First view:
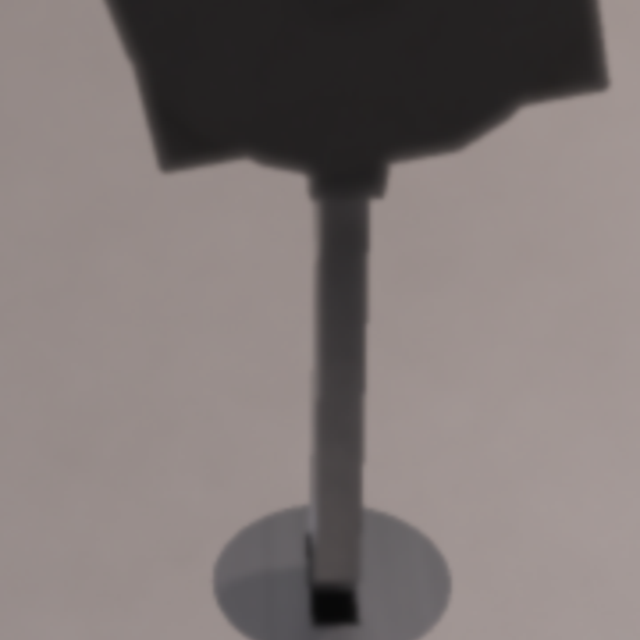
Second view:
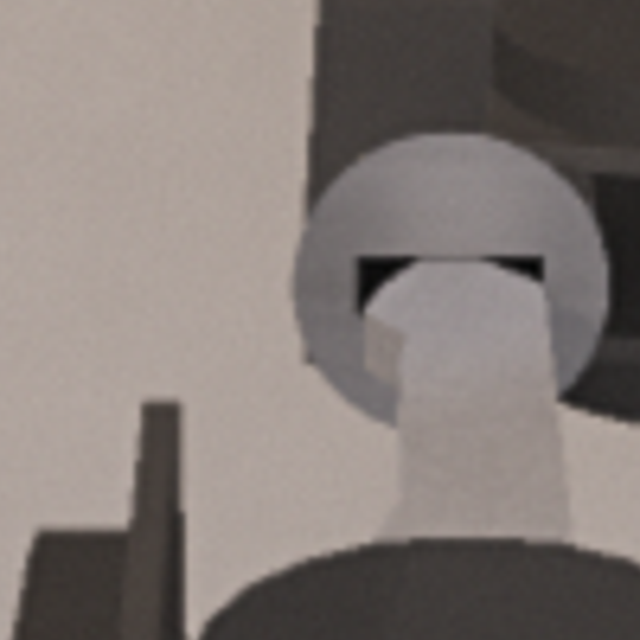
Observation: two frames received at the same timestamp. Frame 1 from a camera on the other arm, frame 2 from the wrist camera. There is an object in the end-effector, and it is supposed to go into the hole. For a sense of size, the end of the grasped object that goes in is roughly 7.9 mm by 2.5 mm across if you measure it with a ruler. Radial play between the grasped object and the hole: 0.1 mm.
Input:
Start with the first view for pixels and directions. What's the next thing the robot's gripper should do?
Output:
It's lined up and straight, so slide it straight in.
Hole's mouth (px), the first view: (331, 578)
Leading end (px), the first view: (333, 576)
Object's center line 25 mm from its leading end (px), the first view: (339, 196)
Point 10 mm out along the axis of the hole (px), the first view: (334, 436)
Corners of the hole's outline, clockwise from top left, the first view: (305, 534), (351, 533), (360, 627), (310, 627)
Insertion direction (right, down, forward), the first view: [0.00, 0.92, 0.40]
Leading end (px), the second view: (449, 285)
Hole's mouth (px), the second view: (449, 286)
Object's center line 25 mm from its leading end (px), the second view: (463, 567)
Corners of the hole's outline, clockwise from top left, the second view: (356, 255), (543, 255), (543, 316), (356, 317)
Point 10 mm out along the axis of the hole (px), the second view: (455, 385)
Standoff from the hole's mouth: 0 mm
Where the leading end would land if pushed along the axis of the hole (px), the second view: (449, 284)
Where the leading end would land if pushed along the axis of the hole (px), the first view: (333, 578)
